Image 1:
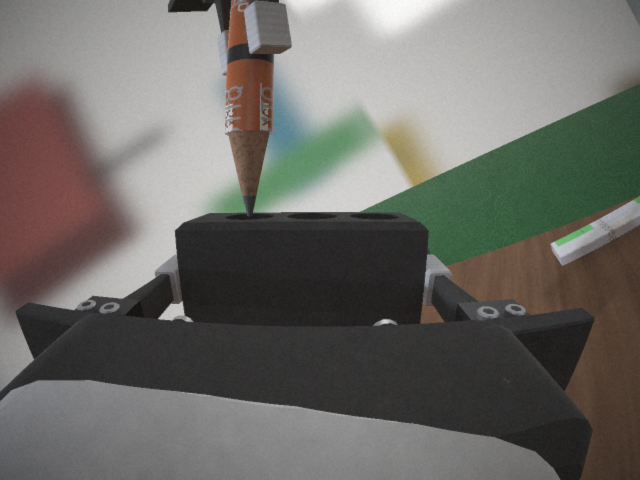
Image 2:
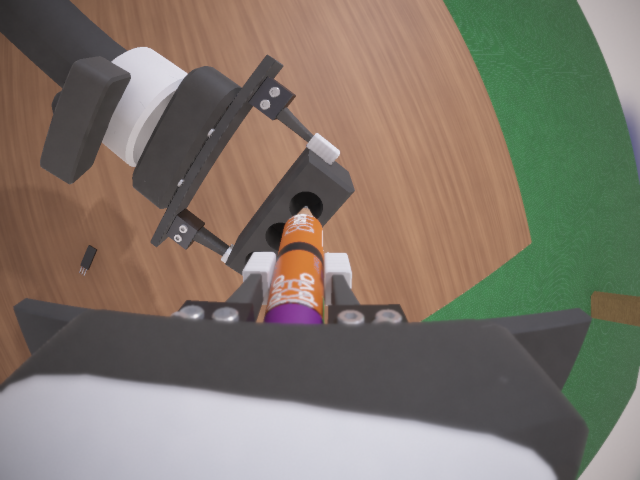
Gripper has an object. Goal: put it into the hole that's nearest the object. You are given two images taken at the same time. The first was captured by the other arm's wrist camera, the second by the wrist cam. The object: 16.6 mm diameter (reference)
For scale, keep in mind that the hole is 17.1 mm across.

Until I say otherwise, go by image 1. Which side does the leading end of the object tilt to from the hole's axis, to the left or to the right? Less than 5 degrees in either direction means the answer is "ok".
ok

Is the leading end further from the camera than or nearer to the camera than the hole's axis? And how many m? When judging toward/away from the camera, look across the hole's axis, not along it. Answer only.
Nearer, 0.0001 m
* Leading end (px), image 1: (250, 216)
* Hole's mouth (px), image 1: (250, 216)
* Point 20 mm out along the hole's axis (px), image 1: (248, 158)
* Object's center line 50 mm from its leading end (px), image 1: (250, 74)
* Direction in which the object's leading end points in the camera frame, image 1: [0.00, 0.98, 0.20]
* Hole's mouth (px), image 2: (306, 207)
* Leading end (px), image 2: (305, 207)
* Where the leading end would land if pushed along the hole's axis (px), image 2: (305, 207)
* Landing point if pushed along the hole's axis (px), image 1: (250, 216)

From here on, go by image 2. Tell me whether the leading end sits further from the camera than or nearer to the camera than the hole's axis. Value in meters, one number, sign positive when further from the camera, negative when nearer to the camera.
0.0000
